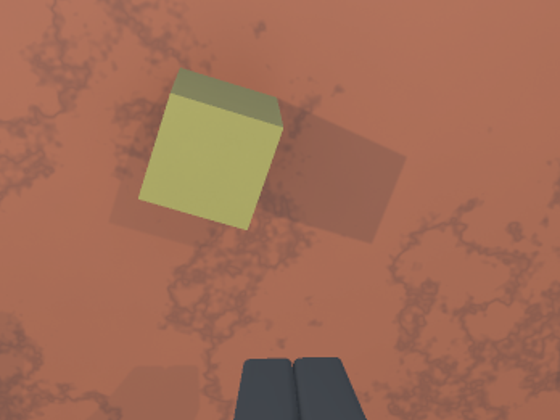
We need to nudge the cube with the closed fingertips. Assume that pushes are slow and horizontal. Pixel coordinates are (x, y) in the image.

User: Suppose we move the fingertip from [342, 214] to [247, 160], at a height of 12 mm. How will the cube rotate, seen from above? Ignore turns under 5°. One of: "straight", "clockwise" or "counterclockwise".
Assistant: straight

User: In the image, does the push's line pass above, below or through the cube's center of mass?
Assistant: Through it

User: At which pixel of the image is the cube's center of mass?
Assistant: [212, 144]

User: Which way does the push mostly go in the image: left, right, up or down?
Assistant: left
